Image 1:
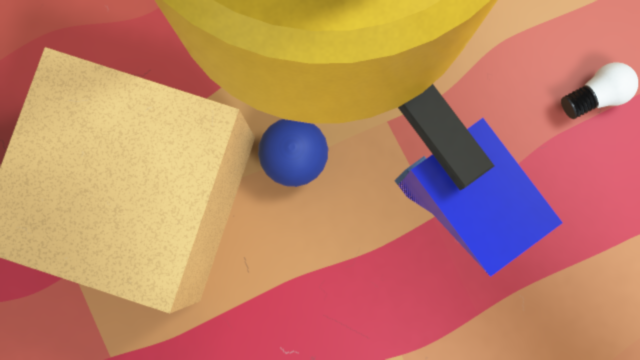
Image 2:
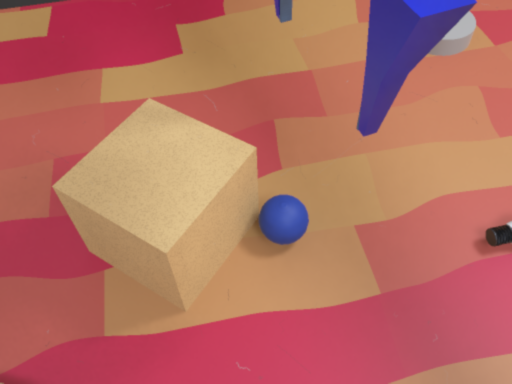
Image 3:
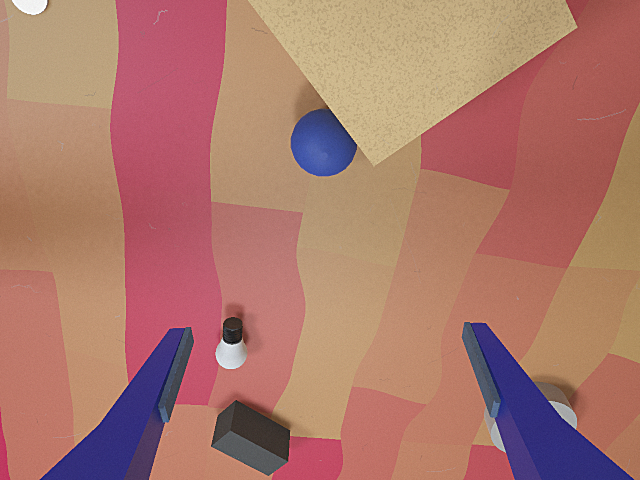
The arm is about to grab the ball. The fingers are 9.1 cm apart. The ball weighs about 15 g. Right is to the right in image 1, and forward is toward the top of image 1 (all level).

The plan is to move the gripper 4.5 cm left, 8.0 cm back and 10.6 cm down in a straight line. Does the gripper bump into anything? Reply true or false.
true
